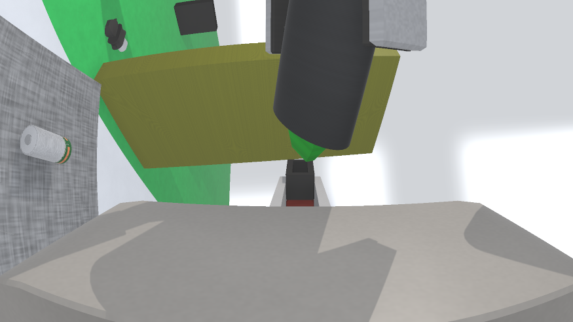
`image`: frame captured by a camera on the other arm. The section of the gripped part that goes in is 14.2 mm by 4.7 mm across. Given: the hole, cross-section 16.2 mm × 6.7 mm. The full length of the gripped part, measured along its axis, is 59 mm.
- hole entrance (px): (300, 166)
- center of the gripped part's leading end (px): (302, 153)
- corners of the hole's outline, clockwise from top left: (293, 160), (307, 160), (307, 172), (292, 172)
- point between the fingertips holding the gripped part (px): (330, 50)
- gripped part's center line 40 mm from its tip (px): (330, 15)
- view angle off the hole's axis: 71°
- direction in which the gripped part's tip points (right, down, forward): [-0.17, 0.86, 0.49]
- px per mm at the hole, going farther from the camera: 0.7
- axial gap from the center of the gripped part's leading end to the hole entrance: 19 mm
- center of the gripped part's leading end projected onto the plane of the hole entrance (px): (302, 211)

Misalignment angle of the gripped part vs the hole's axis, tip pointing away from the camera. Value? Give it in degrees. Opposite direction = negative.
15

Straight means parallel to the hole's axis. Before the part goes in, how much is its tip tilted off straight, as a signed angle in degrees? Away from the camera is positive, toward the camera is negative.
+15°

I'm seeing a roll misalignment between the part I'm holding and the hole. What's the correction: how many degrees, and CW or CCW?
31° CW

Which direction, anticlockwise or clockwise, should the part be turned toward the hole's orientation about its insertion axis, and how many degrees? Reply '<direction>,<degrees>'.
clockwise,31

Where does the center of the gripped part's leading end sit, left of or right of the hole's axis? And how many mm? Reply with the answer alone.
right, 1 mm

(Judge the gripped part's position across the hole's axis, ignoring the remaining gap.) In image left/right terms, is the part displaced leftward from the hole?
No

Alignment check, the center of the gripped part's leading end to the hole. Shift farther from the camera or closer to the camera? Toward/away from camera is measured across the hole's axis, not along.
farther

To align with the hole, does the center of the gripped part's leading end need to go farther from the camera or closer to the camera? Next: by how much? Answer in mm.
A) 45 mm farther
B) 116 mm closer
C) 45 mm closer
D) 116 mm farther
A
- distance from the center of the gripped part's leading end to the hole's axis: 45 mm
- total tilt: 18°
